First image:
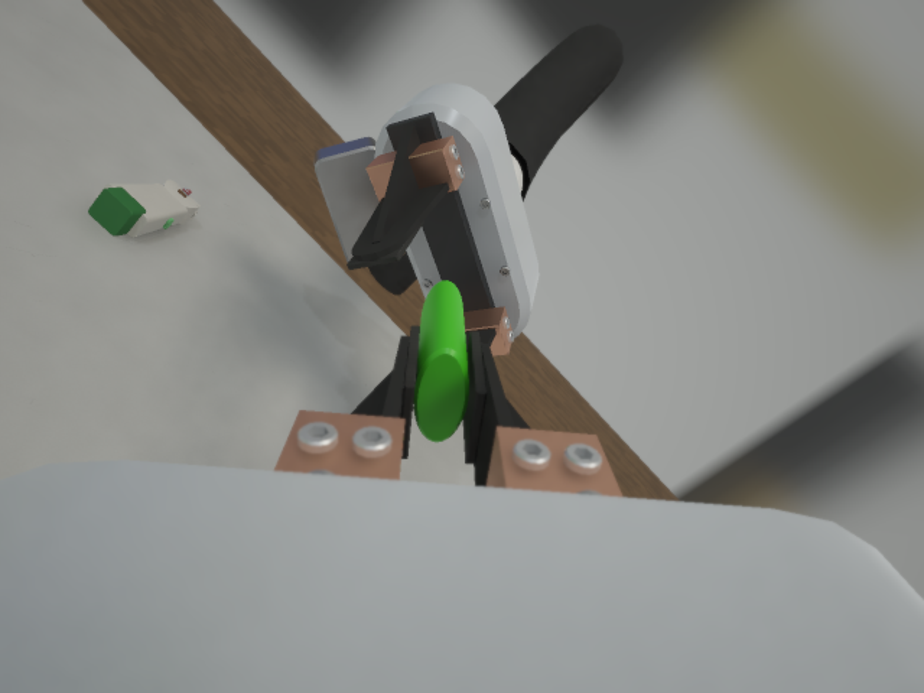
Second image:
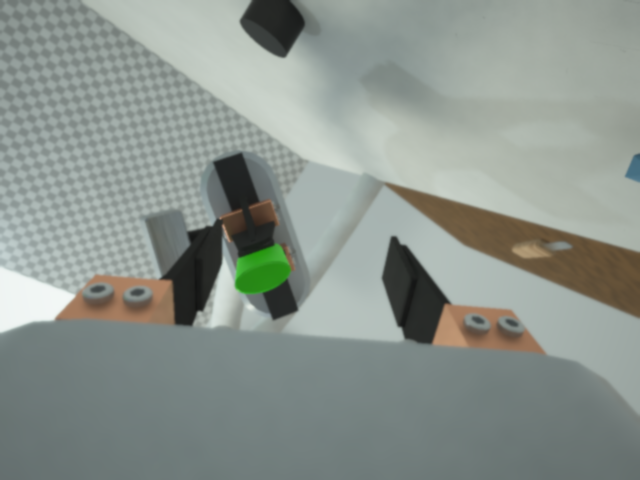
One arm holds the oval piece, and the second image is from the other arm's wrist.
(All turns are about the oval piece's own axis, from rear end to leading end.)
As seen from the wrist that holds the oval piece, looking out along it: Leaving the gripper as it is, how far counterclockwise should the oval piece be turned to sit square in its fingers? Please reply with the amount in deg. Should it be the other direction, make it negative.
0

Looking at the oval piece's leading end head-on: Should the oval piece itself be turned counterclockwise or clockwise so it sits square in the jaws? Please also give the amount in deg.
0 deg

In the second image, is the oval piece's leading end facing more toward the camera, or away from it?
Toward
